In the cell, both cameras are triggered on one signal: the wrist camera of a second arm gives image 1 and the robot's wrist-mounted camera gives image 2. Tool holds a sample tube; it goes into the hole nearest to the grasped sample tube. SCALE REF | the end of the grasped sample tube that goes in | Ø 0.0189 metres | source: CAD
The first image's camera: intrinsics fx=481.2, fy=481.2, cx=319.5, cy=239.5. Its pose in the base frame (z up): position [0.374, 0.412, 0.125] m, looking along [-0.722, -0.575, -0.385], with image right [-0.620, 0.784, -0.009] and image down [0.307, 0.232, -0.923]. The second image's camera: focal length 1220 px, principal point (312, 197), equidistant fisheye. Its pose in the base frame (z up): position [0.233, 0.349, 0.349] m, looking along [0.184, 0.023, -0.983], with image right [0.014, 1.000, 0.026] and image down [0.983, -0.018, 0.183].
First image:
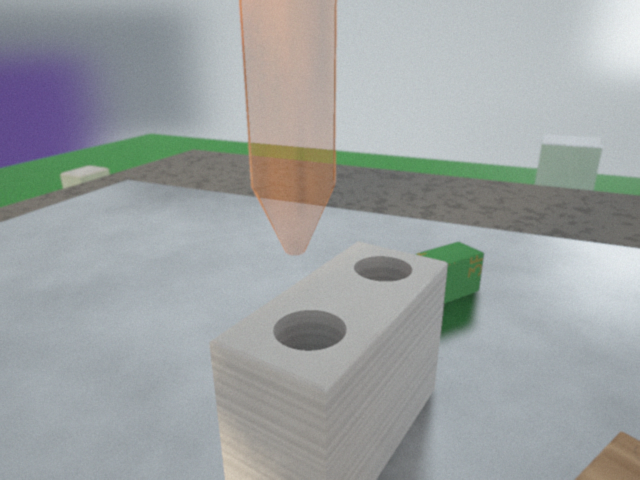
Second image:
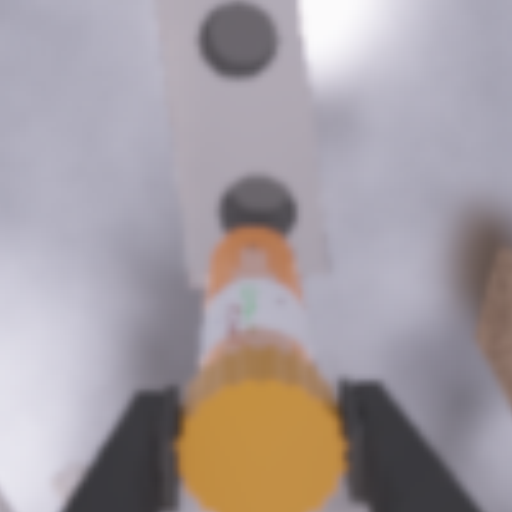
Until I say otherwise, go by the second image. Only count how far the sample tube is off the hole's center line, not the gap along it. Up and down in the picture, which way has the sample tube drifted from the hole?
Down
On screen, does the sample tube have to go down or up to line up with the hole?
Up
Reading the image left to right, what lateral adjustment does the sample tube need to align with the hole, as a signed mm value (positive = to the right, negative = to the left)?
+0.9 mm
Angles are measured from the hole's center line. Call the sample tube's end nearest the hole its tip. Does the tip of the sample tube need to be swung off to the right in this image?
Yes.
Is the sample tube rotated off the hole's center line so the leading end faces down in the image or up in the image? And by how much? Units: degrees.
2° up
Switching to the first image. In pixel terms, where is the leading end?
(295, 251)
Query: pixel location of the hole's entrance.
(309, 328)
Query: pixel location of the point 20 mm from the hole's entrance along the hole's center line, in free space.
(308, 260)
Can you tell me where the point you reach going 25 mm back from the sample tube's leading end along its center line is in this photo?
(292, 148)
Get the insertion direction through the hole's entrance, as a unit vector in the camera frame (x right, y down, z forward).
[0.01, 0.92, 0.38]
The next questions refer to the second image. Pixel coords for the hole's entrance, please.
(257, 213)
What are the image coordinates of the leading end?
(252, 249)
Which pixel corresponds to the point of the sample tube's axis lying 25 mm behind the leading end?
(253, 279)
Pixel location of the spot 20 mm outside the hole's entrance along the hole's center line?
(255, 229)
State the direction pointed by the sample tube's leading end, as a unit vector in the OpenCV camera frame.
[-0.06, -0.21, 0.98]
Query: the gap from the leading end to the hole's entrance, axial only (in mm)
23.6
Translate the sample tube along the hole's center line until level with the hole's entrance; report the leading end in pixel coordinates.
(254, 228)
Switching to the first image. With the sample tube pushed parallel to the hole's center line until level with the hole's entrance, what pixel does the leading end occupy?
(297, 334)
